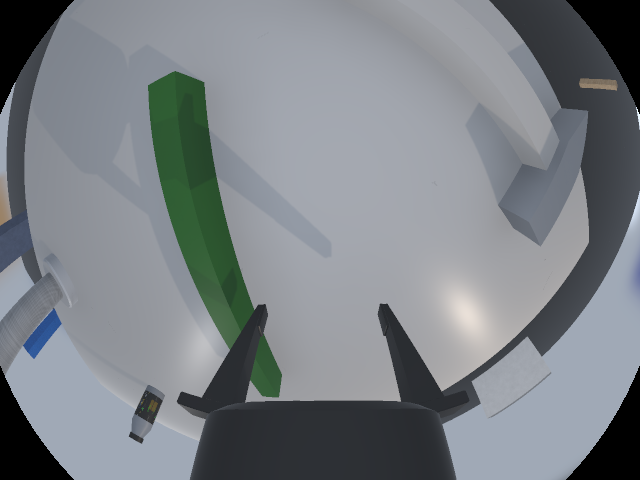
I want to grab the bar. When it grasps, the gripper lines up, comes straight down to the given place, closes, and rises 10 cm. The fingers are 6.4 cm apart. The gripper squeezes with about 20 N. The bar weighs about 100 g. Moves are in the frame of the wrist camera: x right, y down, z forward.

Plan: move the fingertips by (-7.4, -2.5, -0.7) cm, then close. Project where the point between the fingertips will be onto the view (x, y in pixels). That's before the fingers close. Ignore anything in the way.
(195, 266)

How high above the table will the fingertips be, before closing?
1.7 cm

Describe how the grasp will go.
It's held firmly, and lifts cleanly.
